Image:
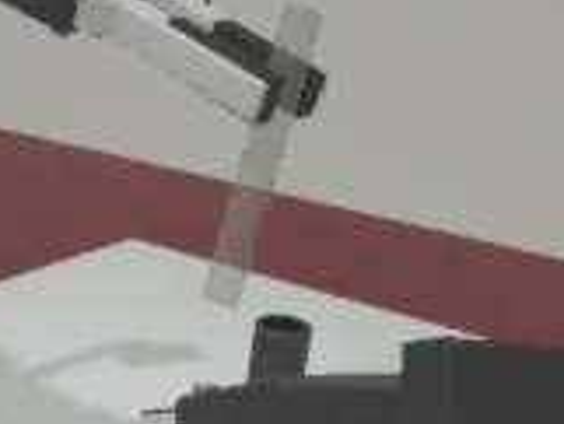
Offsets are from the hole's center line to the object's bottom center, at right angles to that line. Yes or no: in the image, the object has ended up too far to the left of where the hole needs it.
Yes
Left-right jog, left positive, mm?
-20 mm
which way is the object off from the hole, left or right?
left
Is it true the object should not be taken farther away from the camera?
No
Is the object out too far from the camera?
No
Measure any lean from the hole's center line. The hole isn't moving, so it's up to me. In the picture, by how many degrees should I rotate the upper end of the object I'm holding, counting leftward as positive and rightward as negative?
9°
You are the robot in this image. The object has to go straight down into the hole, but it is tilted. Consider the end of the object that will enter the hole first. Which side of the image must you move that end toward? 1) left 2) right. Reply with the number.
2
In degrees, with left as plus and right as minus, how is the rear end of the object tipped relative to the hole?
-9°
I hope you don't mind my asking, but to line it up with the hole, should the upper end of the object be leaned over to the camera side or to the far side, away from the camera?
Camera side
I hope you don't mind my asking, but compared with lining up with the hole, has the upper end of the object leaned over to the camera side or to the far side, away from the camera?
Far side
